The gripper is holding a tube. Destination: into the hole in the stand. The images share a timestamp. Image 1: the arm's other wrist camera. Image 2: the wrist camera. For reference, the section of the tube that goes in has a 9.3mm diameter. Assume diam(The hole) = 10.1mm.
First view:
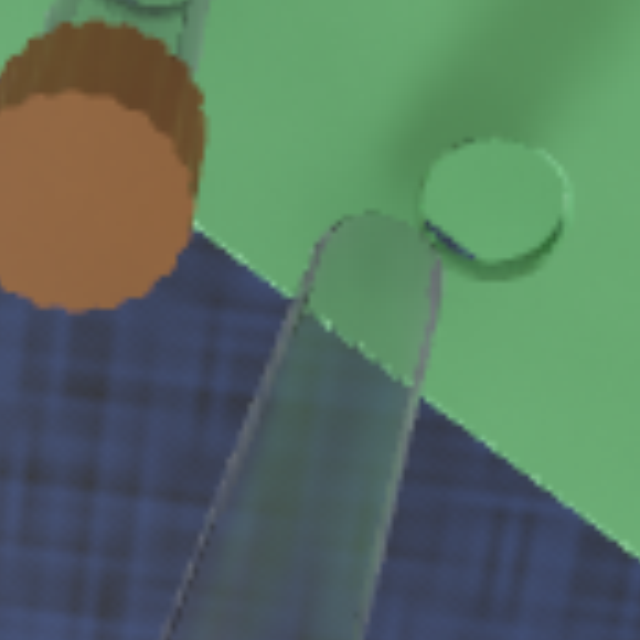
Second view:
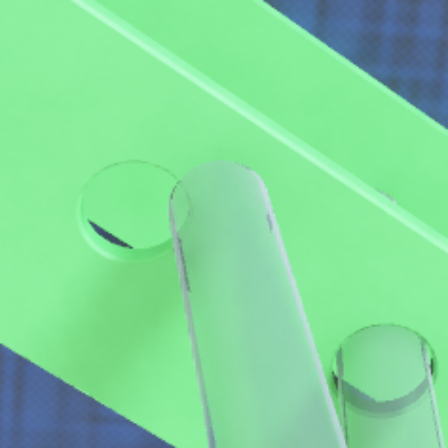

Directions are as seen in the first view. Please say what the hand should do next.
Tilt the tube's tail end 8° right and 3° farther from the camera, pivoting on its tip. Shift the tube 0.8 cm right and 0.2 cm closer to the camera. Then push it straight in.
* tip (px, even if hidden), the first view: x=377, y=271
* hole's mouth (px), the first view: x=494, y=209
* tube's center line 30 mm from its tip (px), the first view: x=305, y=504
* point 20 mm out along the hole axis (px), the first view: x=518, y=353
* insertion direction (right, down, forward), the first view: [0.05, -0.27, 0.96]
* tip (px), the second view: x=217, y=201
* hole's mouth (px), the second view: x=134, y=212
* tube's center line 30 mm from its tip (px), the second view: x=265, y=398
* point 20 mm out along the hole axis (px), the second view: x=113, y=327
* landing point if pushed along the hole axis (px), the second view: x=218, y=181
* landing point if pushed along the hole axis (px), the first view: x=376, y=245
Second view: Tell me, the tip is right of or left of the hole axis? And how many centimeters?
right, 0.7 cm
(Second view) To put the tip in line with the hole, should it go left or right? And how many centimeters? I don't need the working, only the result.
left, 0.7 cm
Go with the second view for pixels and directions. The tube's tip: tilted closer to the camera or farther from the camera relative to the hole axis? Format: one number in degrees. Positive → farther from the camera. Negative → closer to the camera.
-1
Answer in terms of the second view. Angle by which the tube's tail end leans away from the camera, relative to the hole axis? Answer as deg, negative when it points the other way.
1
